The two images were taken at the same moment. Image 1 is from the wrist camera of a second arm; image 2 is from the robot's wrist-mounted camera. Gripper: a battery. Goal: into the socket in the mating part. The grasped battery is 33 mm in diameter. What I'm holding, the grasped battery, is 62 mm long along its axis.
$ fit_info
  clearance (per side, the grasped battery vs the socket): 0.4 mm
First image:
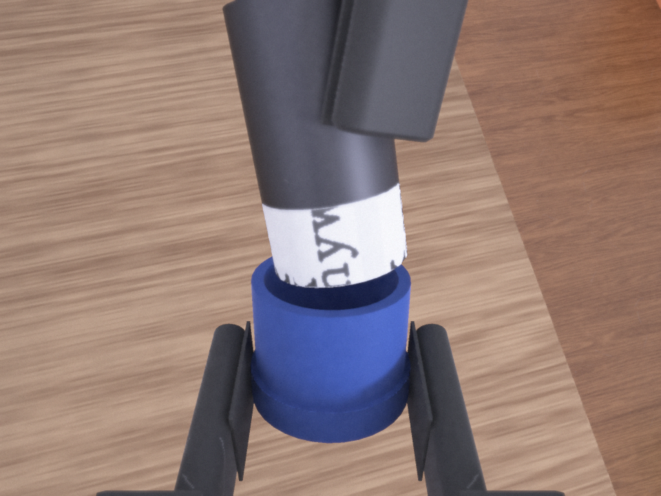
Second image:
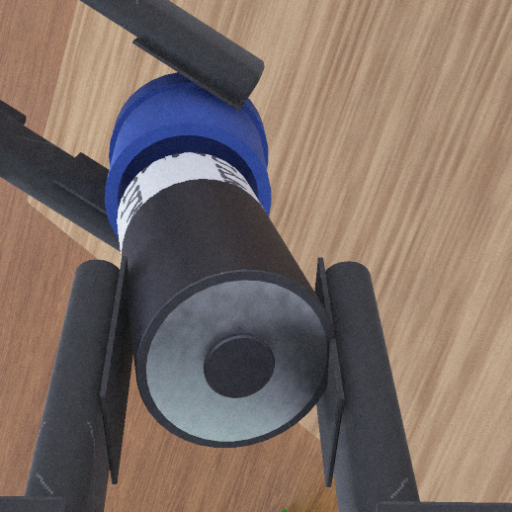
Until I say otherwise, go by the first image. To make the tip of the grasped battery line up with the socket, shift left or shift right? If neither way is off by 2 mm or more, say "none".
left
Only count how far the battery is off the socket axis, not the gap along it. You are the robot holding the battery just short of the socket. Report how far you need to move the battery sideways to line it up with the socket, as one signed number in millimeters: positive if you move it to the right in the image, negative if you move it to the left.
-2.5 mm
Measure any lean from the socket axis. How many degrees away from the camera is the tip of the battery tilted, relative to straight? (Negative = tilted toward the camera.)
-4°
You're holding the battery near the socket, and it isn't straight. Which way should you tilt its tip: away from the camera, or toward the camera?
away
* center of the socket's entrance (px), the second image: x=188, y=200
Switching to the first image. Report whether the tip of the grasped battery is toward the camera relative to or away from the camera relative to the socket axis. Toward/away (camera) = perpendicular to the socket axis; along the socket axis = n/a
away
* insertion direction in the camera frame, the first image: [-0.01, 0.92, 0.40]
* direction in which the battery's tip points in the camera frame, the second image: [-0.16, -0.31, 0.94]
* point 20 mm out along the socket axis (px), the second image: x=187, y=243
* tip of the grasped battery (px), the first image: x=341, y=260
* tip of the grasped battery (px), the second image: x=187, y=218
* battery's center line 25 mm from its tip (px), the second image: x=204, y=265
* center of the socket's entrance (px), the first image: x=331, y=276
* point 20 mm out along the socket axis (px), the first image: x=331, y=200
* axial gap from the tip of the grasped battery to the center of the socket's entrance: 3.8 mm
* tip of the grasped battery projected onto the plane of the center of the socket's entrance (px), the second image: x=187, y=211
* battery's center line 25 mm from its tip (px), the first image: x=325, y=161
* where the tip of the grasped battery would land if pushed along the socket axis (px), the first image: x=340, y=273
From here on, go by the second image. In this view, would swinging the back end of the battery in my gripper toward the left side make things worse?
No
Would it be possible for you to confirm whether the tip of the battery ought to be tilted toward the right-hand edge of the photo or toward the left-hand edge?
It ought to be tilted toward the right-hand edge.
